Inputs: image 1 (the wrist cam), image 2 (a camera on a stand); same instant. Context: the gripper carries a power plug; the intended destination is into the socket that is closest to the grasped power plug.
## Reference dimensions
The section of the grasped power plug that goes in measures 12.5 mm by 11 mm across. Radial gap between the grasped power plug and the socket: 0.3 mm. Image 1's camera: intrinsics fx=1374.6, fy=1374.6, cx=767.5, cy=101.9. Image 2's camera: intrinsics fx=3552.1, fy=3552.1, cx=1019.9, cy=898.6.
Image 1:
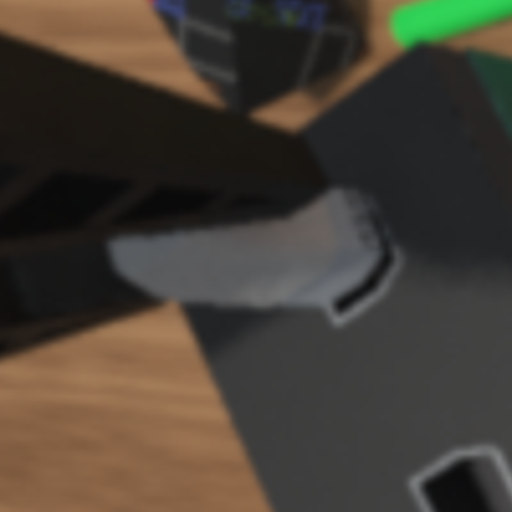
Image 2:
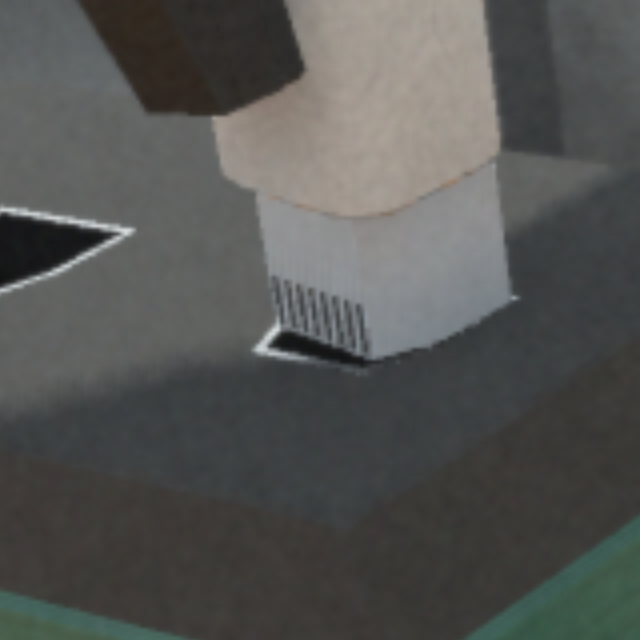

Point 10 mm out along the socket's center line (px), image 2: [338, 180]
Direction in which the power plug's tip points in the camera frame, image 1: [0.38, 0.18, 0.91]

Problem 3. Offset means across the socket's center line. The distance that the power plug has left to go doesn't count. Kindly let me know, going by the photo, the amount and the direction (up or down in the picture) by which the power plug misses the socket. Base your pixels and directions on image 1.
Up, 1.3 mm

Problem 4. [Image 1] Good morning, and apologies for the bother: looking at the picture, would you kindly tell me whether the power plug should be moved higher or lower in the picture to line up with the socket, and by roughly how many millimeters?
Lower, by 1.3 mm

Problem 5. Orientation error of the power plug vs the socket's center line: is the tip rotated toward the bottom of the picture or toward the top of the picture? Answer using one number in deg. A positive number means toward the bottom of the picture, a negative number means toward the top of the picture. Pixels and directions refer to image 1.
5

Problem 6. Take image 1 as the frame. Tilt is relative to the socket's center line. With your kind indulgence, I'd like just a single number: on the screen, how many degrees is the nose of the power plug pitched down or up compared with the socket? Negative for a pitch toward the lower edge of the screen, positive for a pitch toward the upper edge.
-5°
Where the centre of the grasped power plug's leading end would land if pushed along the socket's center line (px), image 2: [388, 326]
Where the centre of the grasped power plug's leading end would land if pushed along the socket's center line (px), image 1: [345, 243]
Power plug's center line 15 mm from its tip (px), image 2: [353, 99]

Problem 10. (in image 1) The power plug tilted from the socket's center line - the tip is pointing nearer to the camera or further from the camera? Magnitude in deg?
4° nearer
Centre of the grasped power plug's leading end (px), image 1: [341, 243]

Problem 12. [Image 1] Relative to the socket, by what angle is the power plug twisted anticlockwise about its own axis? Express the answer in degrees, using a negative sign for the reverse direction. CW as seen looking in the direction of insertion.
-2
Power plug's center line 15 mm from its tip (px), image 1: [259, 232]

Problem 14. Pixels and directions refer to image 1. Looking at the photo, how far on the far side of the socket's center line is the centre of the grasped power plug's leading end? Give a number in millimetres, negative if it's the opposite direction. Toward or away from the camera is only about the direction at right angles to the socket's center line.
0.6

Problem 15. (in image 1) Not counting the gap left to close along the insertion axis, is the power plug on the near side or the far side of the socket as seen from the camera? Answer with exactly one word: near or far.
far
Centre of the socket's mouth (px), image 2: [374, 322]
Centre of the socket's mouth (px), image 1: [349, 253]
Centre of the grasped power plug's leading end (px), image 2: [385, 313]
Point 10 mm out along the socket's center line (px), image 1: [301, 254]

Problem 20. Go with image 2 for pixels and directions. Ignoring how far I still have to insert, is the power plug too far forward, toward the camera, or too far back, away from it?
It's too far forward.

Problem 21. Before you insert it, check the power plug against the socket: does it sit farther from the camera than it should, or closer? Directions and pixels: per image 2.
Closer
